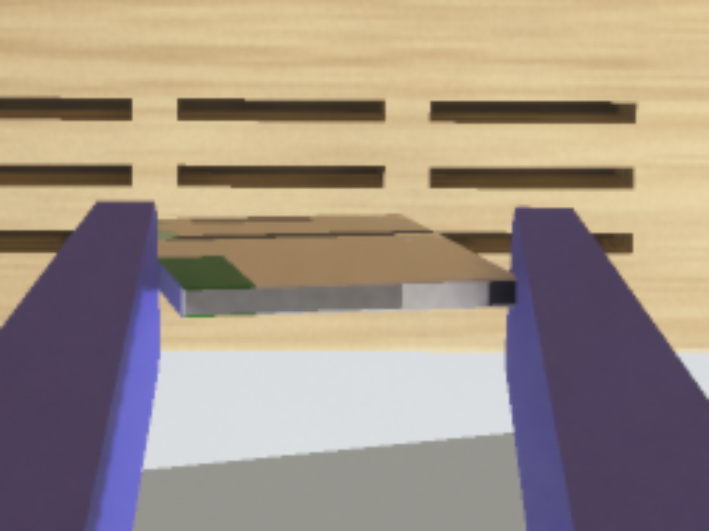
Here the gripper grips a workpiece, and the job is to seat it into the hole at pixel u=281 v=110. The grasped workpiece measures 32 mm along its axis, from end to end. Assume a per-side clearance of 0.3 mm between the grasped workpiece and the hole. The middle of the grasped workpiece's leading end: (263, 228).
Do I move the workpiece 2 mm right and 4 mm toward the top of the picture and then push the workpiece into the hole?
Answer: Not yet. Tilt the workpiece's tail end 12° left, pivoting on its leading end. Then make that move, and guide it straight in.
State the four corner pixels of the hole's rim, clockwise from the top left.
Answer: (176, 98), (385, 100), (385, 122), (176, 120)
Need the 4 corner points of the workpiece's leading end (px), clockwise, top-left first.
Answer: (121, 219), (400, 213), (399, 237), (121, 244)
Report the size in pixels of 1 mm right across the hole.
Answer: 8.5
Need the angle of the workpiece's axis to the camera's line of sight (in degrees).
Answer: 14°
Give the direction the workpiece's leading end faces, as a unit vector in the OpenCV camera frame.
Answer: [-0.24, -0.12, 0.96]
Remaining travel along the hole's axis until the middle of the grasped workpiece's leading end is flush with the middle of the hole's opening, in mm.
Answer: Hard to tell when looking along the axis: roughly 45 to 69 mm. A side view would settle it.
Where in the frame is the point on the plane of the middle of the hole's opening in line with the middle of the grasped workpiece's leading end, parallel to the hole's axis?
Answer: (264, 142)
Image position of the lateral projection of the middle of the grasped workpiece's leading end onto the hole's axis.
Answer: (286, 184)
